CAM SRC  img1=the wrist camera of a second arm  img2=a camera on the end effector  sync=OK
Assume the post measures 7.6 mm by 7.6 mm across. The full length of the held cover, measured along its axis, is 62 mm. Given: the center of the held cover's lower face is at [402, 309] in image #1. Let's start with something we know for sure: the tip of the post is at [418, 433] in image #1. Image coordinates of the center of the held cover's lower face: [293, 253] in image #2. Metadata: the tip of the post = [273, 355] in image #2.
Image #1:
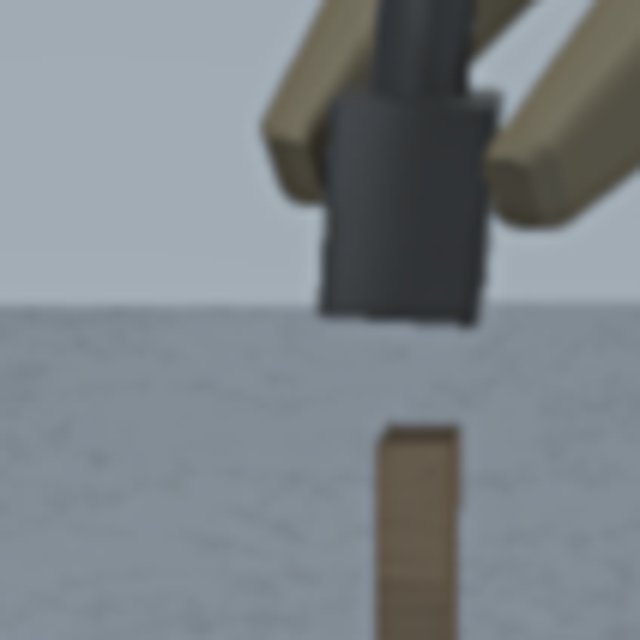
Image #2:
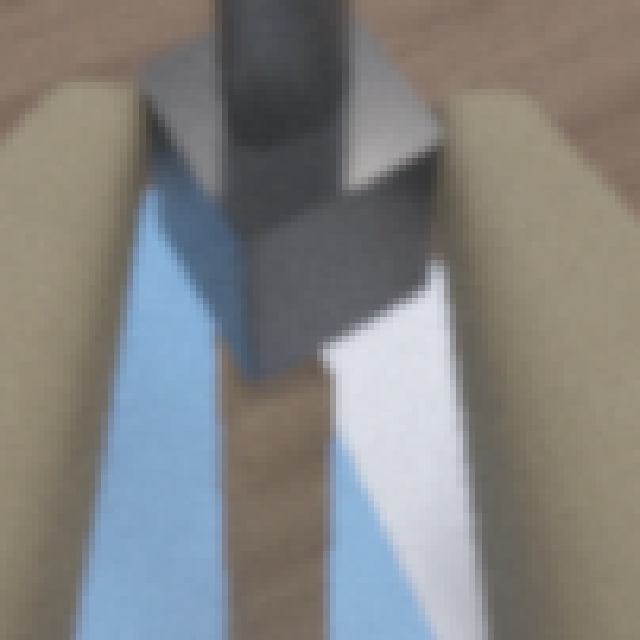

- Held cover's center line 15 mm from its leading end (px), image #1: [415, 152]
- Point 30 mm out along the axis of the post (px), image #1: [421, 126]
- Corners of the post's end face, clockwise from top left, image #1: [389, 422], [461, 424], [447, 445], [374, 442]
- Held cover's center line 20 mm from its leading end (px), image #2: [287, 105]
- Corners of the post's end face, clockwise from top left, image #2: [213, 332], [299, 300], [336, 378], [247, 412]
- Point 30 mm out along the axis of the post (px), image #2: [272, 114]
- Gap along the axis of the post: 12 mm
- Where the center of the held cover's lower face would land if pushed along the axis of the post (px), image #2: [292, 346]
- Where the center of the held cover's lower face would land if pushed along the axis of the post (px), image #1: [401, 433]
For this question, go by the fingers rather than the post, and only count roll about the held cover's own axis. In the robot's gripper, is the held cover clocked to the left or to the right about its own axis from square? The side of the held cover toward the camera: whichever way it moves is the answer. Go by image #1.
Right
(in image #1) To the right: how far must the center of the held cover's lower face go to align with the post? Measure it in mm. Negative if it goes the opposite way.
2
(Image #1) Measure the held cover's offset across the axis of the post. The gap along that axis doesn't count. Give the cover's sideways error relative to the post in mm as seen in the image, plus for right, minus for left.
-2 mm
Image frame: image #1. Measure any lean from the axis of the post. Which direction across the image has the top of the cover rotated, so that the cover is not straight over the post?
Right
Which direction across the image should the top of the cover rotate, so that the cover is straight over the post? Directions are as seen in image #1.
Left
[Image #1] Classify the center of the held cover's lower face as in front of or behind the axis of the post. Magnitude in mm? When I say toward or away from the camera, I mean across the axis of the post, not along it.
0 mm
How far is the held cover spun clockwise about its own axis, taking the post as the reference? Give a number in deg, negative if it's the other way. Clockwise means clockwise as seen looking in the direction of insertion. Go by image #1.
-7.5
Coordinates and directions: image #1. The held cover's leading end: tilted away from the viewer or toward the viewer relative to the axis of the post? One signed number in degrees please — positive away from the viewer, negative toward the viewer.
-3.8
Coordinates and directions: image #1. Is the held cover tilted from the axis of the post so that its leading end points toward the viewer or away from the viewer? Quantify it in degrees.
3.8° toward
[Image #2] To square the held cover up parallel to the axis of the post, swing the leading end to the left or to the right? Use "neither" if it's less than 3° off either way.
neither
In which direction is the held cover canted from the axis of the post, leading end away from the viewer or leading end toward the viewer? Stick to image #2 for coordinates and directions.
Away
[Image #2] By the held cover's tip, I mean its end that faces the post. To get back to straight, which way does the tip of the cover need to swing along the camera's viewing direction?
Toward the camera
